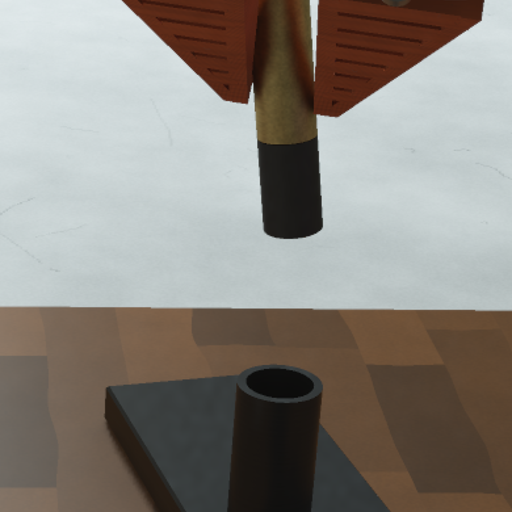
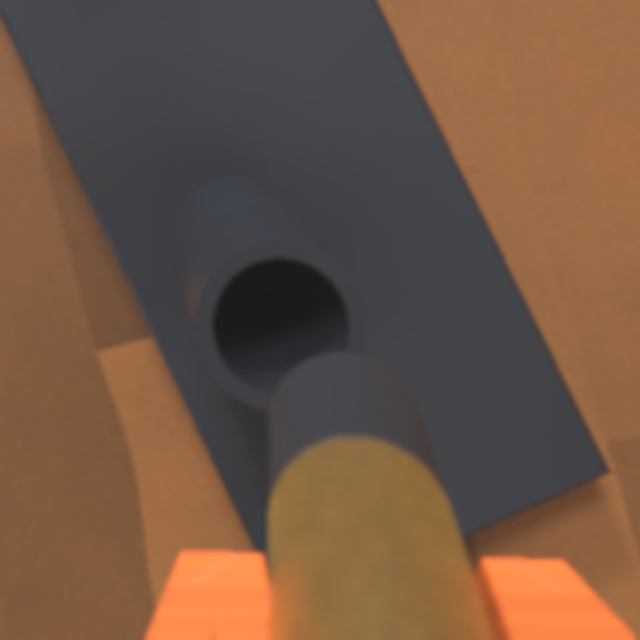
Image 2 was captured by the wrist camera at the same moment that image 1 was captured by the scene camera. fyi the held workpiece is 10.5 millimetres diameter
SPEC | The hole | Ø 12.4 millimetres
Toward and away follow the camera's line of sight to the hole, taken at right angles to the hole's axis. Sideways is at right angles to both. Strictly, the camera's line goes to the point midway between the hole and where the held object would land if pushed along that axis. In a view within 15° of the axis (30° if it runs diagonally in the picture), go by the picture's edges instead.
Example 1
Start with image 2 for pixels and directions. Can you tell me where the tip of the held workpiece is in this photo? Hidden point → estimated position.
(344, 426)

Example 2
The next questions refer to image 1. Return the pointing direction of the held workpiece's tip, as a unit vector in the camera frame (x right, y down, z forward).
[0.08, 0.92, 0.38]

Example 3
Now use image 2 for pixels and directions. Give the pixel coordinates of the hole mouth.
(281, 326)

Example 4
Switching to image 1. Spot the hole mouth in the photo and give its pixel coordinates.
(279, 383)

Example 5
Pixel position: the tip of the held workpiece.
(293, 229)

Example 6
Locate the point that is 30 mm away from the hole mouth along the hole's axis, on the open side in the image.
(292, 229)

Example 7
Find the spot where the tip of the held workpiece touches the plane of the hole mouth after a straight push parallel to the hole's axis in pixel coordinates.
(280, 379)

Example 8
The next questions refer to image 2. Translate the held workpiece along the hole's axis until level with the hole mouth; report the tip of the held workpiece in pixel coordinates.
(280, 307)

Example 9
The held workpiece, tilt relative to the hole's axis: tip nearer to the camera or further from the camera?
Further

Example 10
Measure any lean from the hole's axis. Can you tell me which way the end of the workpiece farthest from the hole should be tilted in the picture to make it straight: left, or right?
Right

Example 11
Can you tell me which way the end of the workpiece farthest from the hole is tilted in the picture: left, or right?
Left

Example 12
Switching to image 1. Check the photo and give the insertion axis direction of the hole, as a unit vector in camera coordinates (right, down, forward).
[-0.05, 0.91, 0.42]

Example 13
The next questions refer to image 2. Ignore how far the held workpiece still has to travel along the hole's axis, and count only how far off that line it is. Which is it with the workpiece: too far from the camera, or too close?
Too close to the camera, 2 mm.

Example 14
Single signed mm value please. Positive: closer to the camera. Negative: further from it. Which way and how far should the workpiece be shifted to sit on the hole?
-2

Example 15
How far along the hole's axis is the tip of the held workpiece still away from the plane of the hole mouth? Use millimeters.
29 mm

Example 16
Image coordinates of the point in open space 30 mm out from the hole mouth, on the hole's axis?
(347, 455)

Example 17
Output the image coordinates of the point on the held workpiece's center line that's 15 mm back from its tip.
(358, 513)
